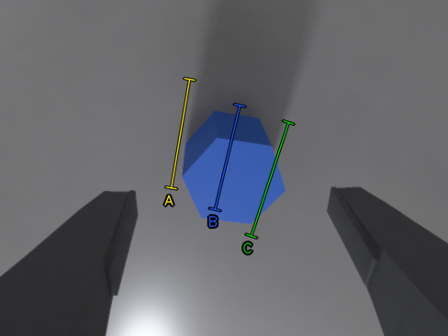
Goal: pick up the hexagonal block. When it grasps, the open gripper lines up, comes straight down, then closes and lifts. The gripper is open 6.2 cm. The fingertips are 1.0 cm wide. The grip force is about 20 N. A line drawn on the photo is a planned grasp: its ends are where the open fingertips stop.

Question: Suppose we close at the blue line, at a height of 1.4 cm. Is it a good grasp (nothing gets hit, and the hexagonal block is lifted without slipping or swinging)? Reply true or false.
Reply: true
